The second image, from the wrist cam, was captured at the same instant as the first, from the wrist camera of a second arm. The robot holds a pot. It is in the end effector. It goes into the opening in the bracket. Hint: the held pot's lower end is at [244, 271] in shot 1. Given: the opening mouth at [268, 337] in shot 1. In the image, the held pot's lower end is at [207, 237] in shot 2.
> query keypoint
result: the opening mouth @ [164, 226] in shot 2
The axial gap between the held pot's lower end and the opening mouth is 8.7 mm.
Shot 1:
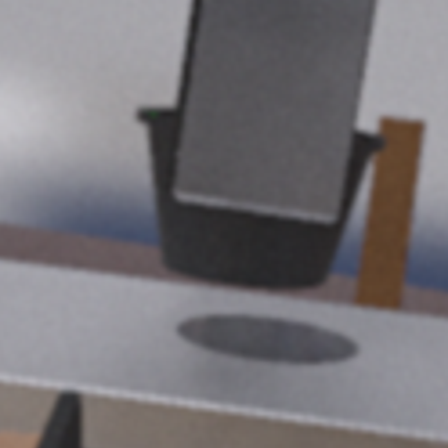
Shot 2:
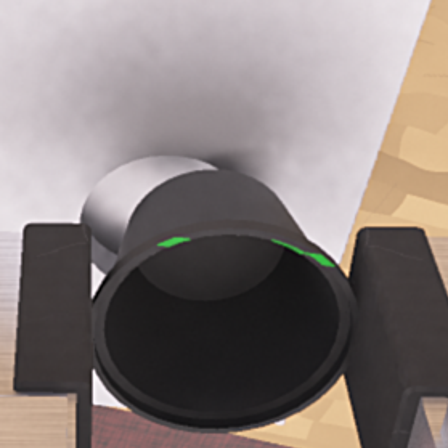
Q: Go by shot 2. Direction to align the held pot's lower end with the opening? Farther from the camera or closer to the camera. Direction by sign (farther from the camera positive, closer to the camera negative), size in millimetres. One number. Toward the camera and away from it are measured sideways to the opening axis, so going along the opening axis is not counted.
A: 3
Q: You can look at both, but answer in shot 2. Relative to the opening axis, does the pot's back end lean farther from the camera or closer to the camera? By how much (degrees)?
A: 0°
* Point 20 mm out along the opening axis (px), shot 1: [283, 208]
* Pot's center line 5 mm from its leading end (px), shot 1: [248, 239]
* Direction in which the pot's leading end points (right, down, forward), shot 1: [-0.12, 0.98, 0.14]
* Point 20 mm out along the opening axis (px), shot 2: [171, 304]
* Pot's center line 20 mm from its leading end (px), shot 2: [220, 321]
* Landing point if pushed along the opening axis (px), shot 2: [203, 205]
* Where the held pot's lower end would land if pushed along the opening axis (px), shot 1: [238, 324]
